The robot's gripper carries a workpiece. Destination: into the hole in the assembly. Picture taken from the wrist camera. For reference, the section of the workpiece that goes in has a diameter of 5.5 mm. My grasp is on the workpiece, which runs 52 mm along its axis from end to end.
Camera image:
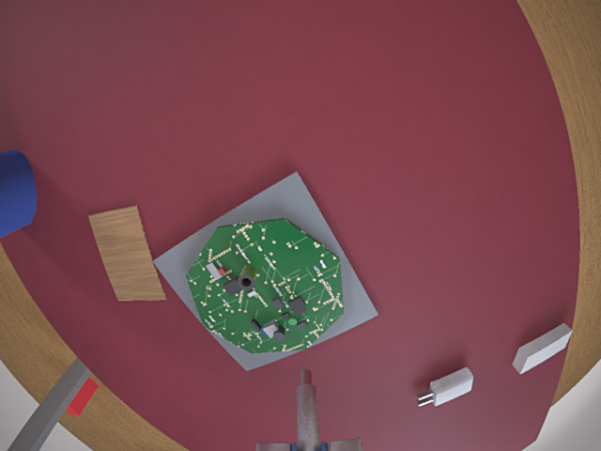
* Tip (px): (305, 371)
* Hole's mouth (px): (246, 282)
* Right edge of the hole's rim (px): (251, 283)
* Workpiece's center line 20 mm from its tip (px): (307, 404)
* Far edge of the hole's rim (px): (246, 286)
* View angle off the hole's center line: 32°
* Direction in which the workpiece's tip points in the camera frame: [-0.02, -0.36, 0.93]
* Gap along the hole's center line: 37.1 mm
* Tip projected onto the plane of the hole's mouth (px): (303, 326)
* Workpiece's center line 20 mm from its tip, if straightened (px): (307, 402)
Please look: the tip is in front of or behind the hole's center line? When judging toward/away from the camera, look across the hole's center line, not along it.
Behind
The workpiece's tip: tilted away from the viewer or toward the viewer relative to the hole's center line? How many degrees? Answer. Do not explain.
5° toward
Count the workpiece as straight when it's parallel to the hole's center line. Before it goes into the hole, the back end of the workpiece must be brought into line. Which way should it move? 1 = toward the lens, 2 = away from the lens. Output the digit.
1
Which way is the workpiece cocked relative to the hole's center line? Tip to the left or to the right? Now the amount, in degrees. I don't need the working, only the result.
1° left
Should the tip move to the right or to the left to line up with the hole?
Left
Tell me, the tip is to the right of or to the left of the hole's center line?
Right
